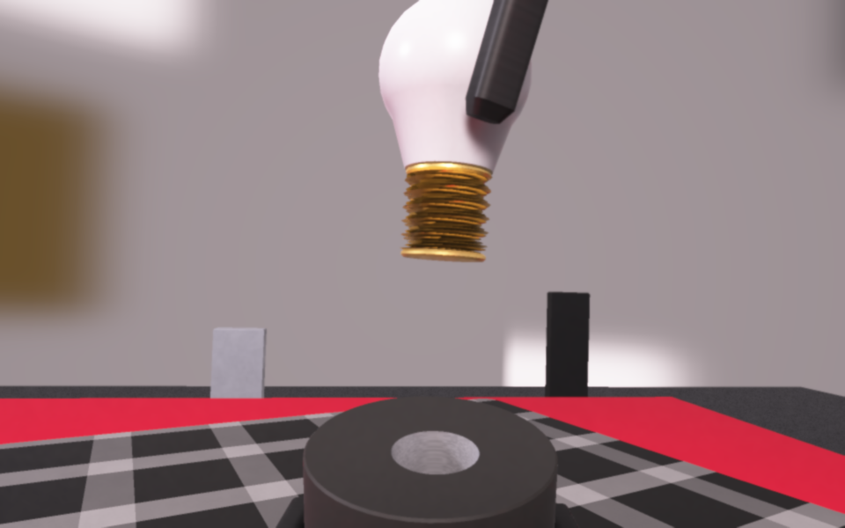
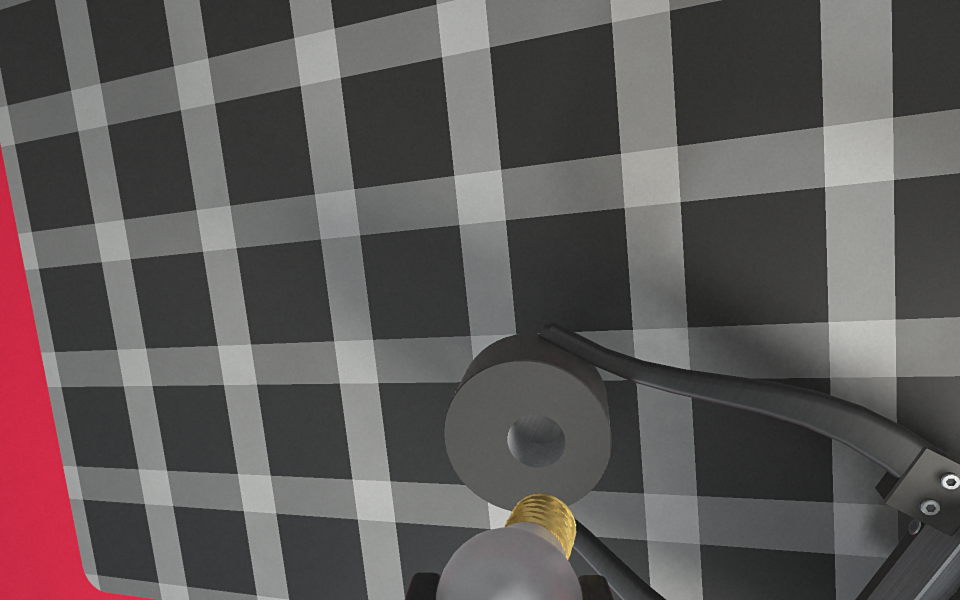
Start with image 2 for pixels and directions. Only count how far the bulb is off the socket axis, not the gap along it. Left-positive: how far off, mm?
-4.1 mm

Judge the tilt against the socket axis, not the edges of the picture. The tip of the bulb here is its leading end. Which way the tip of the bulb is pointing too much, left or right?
It points too much to the right.

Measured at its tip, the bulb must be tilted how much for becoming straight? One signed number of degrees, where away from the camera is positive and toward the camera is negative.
-6°

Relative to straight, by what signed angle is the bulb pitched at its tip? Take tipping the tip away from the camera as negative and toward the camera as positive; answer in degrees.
-6°

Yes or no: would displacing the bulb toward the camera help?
Yes

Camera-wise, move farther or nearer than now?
Nearer

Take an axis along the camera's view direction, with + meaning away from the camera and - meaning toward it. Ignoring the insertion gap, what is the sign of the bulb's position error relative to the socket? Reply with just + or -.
+
